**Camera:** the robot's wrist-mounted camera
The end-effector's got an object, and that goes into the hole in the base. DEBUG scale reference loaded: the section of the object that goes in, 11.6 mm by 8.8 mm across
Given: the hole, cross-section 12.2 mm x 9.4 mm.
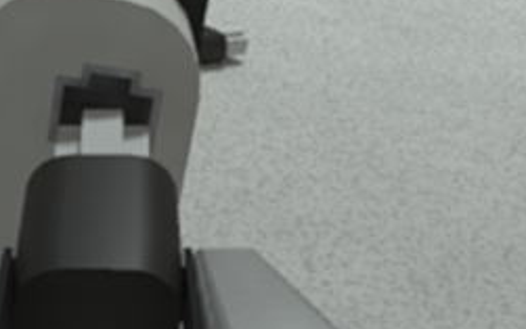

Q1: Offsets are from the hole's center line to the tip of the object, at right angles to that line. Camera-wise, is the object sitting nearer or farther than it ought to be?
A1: farther

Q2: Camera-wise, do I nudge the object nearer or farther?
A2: nearer

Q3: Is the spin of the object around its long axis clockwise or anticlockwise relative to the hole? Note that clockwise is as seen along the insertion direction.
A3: Anticlockwise

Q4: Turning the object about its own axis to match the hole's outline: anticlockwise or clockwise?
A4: Clockwise

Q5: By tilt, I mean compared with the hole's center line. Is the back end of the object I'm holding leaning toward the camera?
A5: No.

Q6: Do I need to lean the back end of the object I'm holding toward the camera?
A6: Yes.

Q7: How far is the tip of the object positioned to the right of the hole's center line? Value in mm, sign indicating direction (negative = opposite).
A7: -0.1

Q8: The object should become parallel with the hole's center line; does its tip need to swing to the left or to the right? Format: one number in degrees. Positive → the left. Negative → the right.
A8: 0

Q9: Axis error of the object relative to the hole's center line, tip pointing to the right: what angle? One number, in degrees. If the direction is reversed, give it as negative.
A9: 0
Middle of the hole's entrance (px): (104, 116)
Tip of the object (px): (103, 148)
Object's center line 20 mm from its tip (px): (100, 221)
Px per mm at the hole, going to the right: 7.4
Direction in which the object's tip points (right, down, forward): [0.01, -0.52, 0.85]
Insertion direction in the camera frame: [0.00, -0.45, 0.89]
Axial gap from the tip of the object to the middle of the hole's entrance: 6.6 mm
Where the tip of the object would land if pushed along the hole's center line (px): (103, 131)
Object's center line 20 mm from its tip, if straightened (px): (101, 209)
